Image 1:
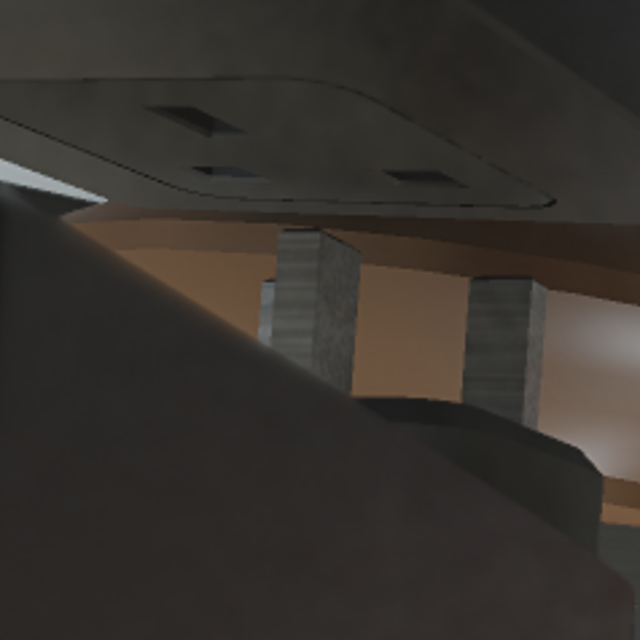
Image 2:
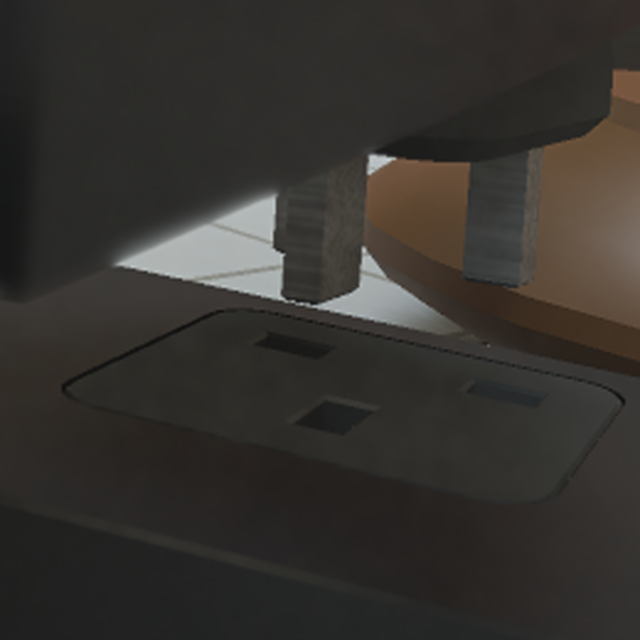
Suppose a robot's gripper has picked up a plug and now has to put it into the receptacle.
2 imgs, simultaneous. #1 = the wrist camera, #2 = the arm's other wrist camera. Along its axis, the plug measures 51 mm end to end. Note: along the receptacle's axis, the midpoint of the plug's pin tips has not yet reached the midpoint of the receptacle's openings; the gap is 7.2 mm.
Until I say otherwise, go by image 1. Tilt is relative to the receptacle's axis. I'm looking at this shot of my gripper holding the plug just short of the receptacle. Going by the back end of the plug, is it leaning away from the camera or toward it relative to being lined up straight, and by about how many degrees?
Toward the camera, 2.9°

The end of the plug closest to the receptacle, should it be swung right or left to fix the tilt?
It should be swung right.

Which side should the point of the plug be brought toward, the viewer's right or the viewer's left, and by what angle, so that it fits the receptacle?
The viewer's right, 3.8°

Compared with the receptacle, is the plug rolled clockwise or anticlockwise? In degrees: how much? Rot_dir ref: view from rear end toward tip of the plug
Clockwise, 7.8°

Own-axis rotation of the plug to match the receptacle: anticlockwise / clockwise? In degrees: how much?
Anticlockwise, 7.8°

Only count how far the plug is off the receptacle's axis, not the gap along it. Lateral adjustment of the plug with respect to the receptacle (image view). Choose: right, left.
Left

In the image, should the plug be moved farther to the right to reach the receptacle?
No

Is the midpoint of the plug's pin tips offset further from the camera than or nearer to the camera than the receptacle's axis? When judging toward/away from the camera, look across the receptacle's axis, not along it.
Further

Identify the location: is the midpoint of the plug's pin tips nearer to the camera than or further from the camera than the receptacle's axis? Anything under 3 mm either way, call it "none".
Further

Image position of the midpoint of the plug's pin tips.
(359, 257)

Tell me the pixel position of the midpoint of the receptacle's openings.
(255, 147)

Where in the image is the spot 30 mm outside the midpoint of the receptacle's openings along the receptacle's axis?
(207, 486)

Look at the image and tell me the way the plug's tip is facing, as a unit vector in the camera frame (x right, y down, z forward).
[0.07, -1.00, 0.02]

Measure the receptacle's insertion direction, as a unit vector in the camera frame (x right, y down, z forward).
[0.14, -0.99, -0.01]

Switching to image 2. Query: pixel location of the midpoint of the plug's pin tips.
(357, 283)

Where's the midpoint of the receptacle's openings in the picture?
(362, 392)

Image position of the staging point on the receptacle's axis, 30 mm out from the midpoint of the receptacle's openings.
(412, 69)

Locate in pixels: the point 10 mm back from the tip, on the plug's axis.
(365, 181)

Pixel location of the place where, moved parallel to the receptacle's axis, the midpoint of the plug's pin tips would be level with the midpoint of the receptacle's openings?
(346, 355)

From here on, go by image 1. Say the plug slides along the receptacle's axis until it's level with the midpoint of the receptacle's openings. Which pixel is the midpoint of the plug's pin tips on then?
(370, 179)

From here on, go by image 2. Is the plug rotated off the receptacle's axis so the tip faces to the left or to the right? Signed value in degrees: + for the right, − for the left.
4.5
